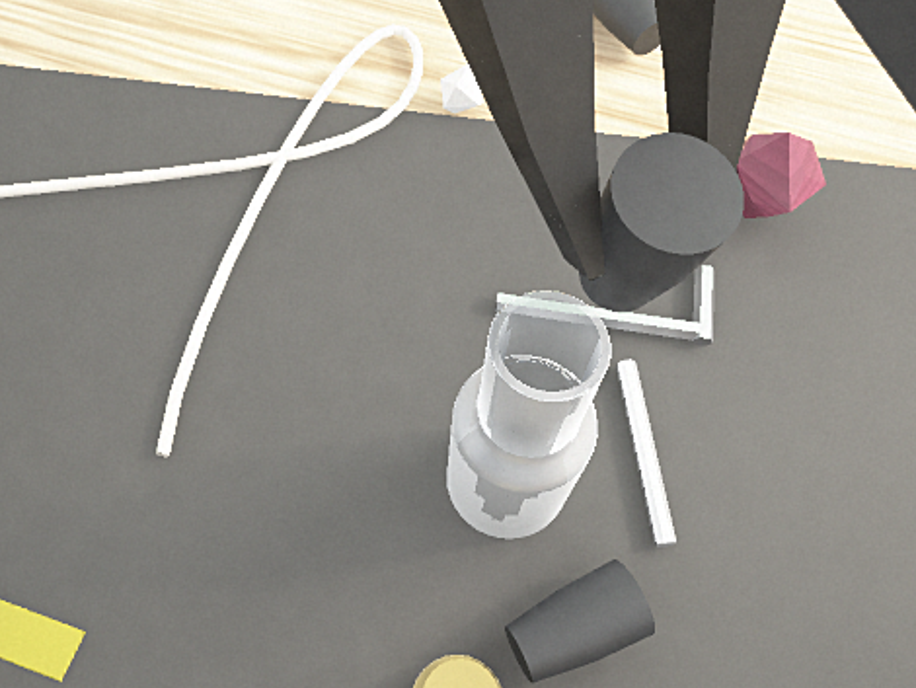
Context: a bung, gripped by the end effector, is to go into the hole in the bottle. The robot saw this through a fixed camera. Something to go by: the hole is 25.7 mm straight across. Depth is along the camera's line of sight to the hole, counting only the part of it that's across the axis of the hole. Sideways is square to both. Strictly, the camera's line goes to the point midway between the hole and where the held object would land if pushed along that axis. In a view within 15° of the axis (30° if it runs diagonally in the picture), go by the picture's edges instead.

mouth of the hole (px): (549, 343)
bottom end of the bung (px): (617, 275)
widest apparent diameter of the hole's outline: 104 px
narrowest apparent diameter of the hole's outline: 92 px
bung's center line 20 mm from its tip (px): (642, 241)
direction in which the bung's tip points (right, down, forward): [-0.07, 0.31, 0.95]
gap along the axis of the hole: 10 mm
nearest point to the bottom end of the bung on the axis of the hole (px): (555, 326)
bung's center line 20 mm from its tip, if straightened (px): (636, 231)
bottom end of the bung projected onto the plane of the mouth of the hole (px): (609, 294)

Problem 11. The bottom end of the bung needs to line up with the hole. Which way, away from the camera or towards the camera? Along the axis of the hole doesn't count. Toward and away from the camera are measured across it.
towards

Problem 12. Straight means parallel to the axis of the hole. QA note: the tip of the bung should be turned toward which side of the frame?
Right

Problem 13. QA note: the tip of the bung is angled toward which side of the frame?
Left

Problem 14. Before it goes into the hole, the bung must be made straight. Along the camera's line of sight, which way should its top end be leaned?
Away from the camera
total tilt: 8°
